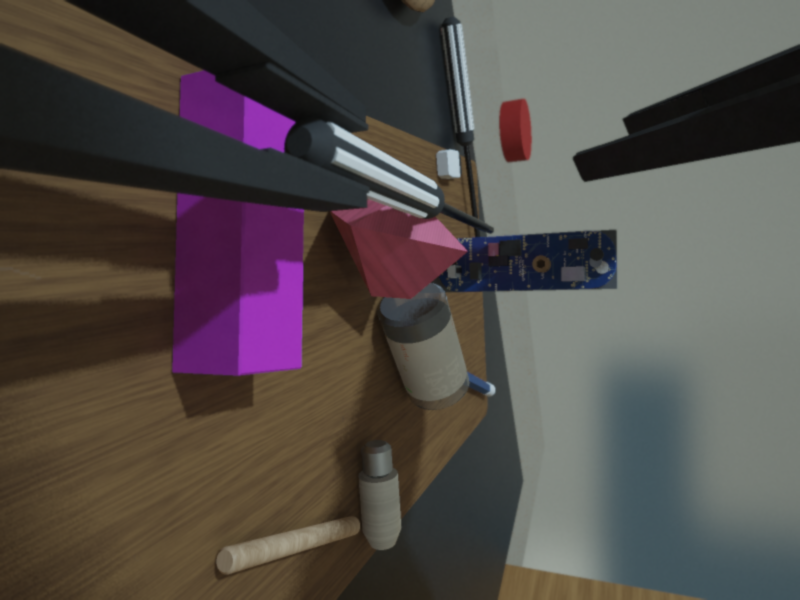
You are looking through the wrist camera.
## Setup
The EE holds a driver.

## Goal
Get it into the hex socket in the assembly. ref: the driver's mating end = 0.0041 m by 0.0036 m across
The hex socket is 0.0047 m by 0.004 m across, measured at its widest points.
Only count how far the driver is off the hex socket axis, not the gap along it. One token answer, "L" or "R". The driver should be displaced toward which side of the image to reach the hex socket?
R

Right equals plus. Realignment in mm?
24.2 mm

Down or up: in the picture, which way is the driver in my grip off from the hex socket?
up

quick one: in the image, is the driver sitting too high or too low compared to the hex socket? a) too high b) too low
a
